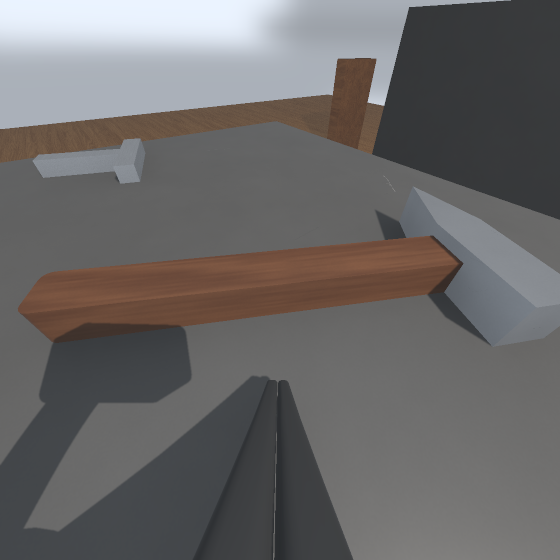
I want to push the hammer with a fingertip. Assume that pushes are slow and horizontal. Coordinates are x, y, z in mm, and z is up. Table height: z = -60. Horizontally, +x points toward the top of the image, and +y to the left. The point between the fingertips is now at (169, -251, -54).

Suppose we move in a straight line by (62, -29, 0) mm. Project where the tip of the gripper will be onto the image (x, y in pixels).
(333, 275)

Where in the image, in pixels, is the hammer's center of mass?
(447, 262)

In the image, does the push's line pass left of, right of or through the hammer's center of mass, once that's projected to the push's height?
Left of it

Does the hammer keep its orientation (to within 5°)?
No
